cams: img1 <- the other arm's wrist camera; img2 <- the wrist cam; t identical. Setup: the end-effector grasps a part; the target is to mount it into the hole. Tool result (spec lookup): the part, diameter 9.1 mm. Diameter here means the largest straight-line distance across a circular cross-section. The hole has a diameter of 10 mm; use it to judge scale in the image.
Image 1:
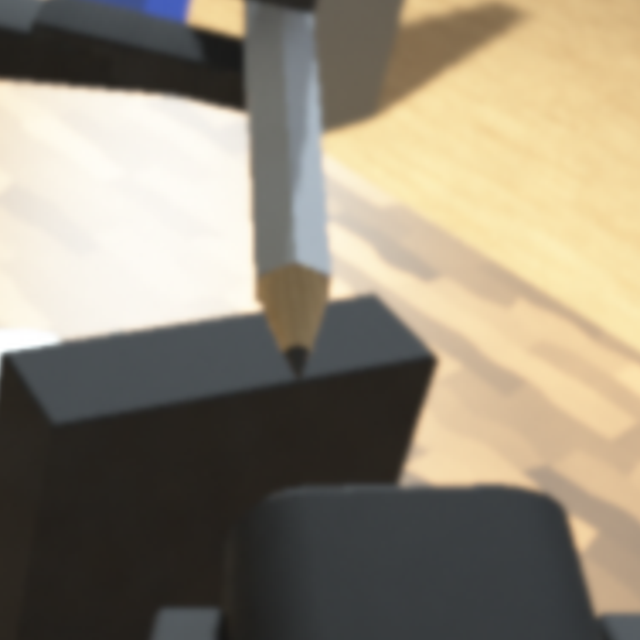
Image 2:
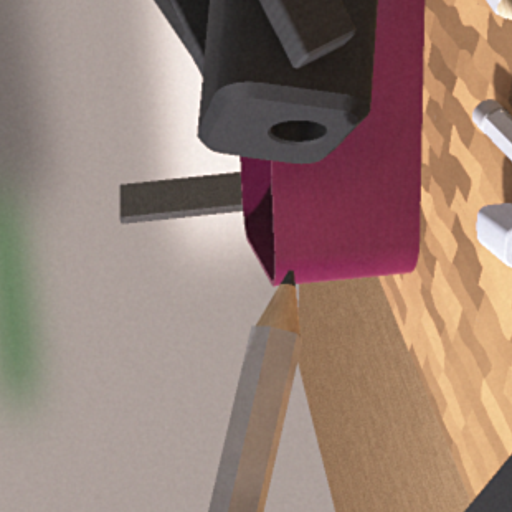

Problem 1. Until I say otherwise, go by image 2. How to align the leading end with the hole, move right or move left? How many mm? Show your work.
Leading end at (291, 270), hole at (298, 133)
Gap along the axis ≈ 26.2 mm
Pushed straight in, it lands at (302, 125)
Its miss has a component of 3.9 px right
Scale that way ≈ 5.77 px/mm
Offset = 3.9 / 5.77 = 0.7 mm
=> Left, 0.7 mm
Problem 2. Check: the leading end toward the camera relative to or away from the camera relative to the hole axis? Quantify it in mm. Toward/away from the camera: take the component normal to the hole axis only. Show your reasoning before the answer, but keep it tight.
Image 2: leading end at (291, 270), hole at (298, 133)
Image 1: leading end at (298, 374), hole at (365, 594)
Let g be the gap along the axis, d the offset away from image 2's camera, and s the offset to the right in image 2
s ≈ 0.7 mm
In image 2 it looks 22.6 mm out along the axis: 0.92 g + 0.4 d = 22.6
In image 1 it looks -3.4 mm across the axis (right is positive): 0.89 d - 0.45 s = -3.4
Solving: g = 26.1 mm, d = -3.5 mm
=> Toward, 3.5 mm
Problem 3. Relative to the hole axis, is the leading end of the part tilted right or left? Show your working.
Leading end at (291, 270)
30 mm back along its center line: (252, 441)
If it were straight, that would be at (277, 446)
The difference has a component of 25.7 px left
At about 6.11 px/mm, that's 25.7 / 6.11 = 4.2 mm
Its rear end leans asin(4.2 / 30) = 8° that way, so its leading end points right
=> Right
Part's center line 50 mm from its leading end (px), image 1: (278, 33)
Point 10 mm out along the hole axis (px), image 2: (294, 186)
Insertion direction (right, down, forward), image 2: [0.11, -0.99, 0.12]
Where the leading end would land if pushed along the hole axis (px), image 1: (326, 593)
